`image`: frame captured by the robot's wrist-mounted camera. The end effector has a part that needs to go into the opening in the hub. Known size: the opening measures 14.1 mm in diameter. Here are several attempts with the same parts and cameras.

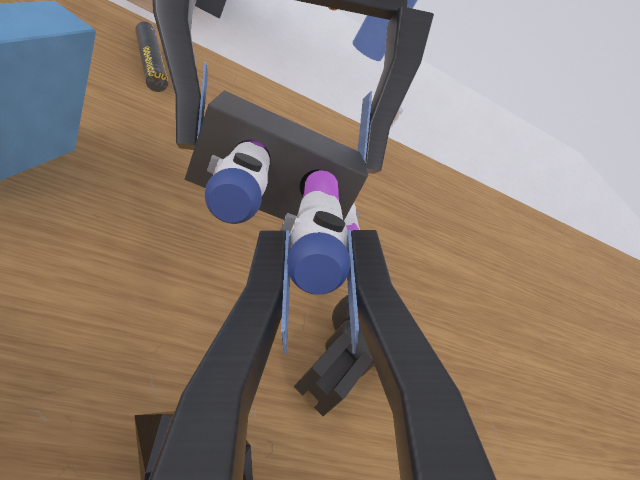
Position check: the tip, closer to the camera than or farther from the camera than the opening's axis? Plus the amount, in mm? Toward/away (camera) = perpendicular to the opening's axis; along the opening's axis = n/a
Closer, 1.3 mm

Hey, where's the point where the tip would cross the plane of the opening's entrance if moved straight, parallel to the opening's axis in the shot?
(321, 184)

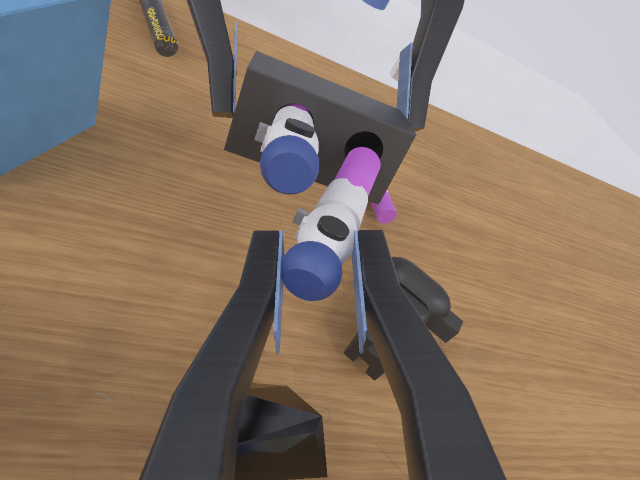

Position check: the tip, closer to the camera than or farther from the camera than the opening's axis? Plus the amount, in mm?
Farther, 1.9 mm

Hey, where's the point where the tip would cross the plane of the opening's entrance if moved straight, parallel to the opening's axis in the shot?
(362, 155)

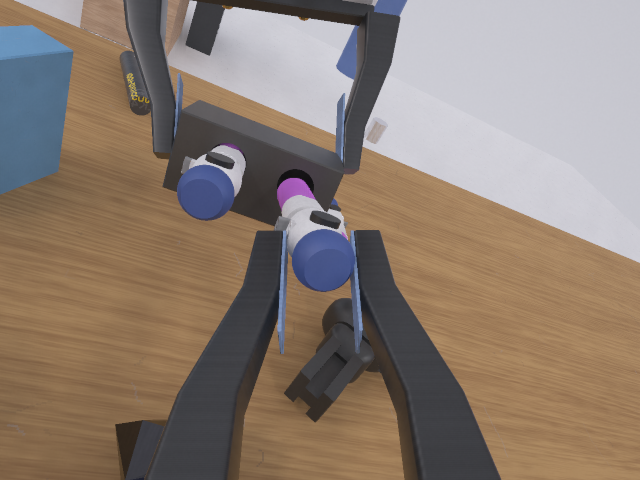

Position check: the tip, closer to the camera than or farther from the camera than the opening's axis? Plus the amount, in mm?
Farther, 1.4 mm

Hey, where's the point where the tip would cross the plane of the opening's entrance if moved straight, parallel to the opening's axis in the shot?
(293, 190)

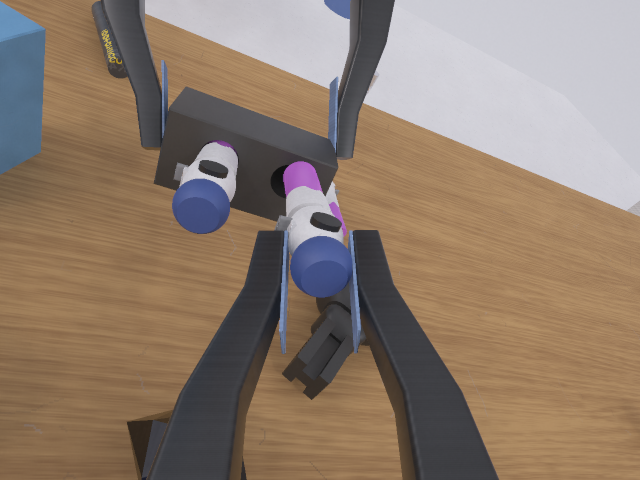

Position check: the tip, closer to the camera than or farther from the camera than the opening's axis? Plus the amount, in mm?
Closer, 3.8 mm

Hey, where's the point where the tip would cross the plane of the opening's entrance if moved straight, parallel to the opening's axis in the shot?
(299, 173)

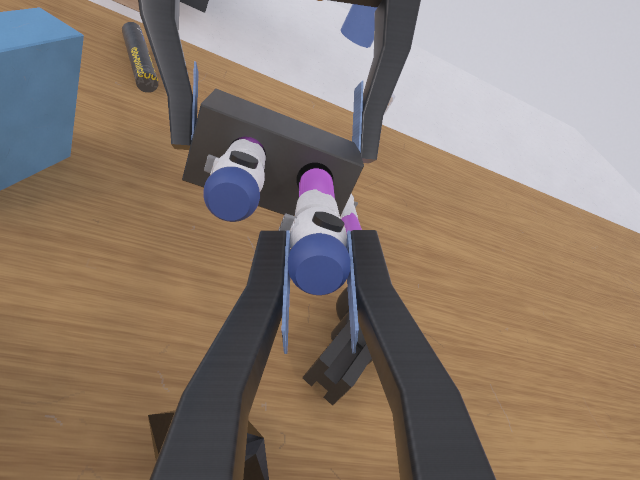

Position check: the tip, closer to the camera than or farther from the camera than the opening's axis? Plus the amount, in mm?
Closer, 0.2 mm

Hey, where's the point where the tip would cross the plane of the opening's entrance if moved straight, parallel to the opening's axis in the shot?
(316, 179)

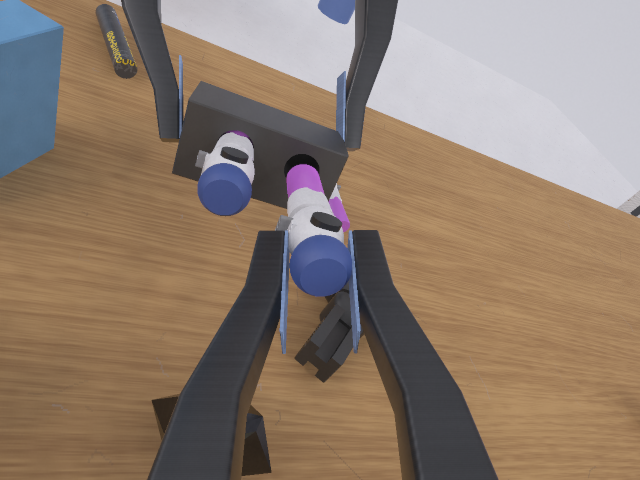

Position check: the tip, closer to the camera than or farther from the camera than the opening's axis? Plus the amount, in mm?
Closer, 1.9 mm

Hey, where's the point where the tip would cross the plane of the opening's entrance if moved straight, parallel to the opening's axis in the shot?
(301, 166)

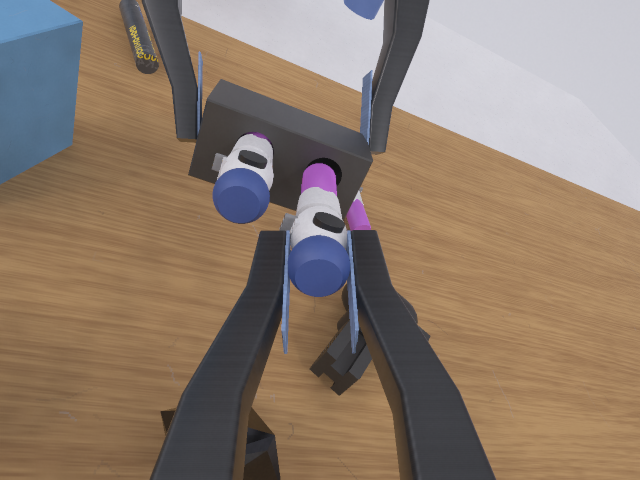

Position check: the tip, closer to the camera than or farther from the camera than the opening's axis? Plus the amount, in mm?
Closer, 0.2 mm

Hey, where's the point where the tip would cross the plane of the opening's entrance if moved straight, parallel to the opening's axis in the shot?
(318, 175)

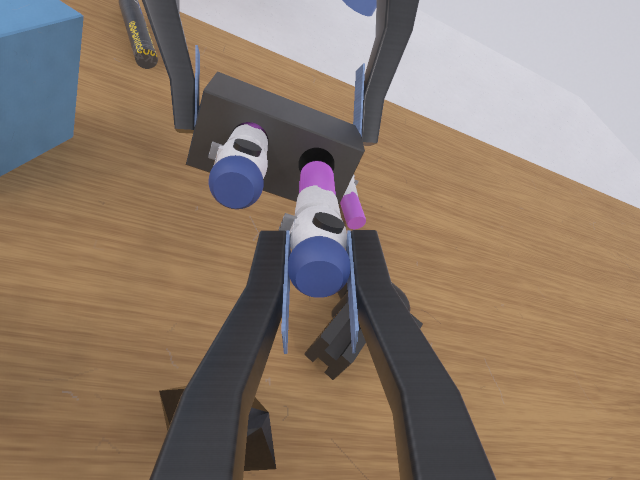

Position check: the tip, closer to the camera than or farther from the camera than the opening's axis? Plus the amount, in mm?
0.0 mm

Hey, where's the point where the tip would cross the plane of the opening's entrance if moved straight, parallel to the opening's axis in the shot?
(316, 164)
